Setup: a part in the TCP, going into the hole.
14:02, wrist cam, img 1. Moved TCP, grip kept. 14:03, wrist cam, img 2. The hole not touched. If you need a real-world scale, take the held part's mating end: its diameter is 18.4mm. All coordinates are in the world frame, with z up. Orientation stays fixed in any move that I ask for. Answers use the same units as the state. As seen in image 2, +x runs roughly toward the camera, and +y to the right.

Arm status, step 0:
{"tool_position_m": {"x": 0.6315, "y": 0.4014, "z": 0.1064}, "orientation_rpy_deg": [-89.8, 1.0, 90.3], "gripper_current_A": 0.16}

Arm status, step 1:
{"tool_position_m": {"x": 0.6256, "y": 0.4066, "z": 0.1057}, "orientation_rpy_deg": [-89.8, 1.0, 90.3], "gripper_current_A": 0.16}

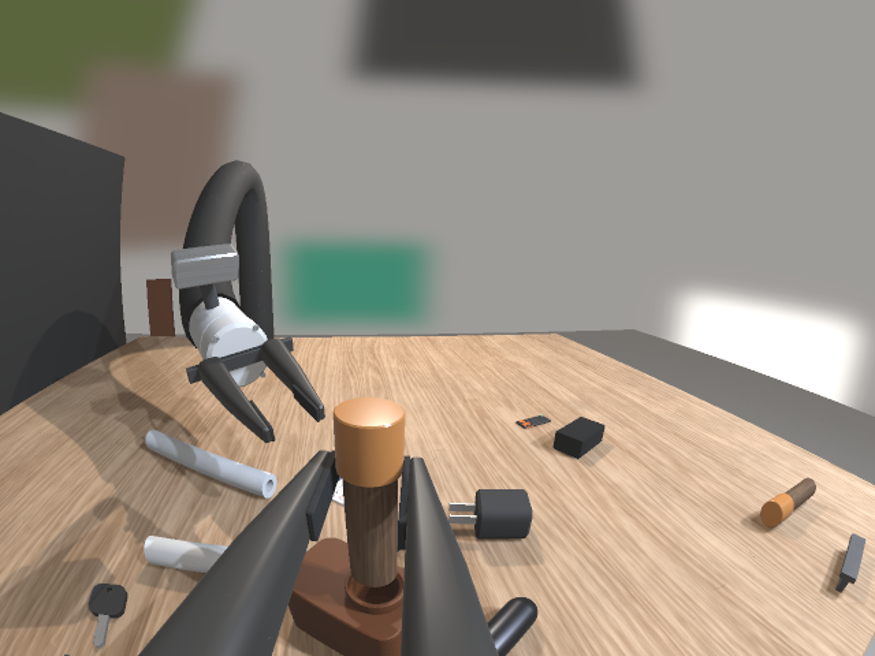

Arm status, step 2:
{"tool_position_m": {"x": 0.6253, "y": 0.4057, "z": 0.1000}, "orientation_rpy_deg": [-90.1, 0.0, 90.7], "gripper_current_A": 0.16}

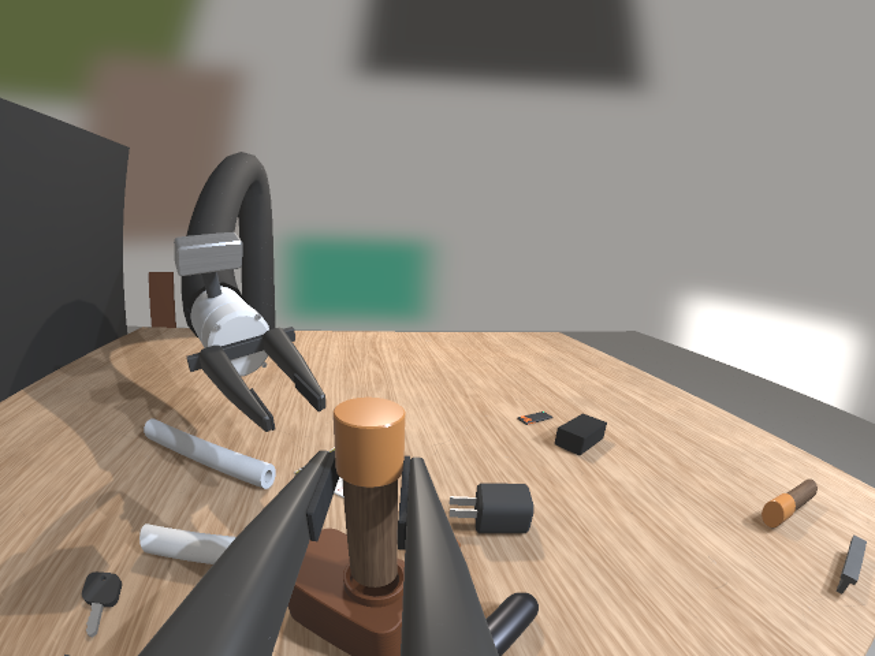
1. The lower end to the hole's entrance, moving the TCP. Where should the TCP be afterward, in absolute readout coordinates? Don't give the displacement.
{"x": 0.6223, "y": 0.4054, "z": 0.0945}

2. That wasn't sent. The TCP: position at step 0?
{"x": 0.6315, "y": 0.4014, "z": 0.1064}
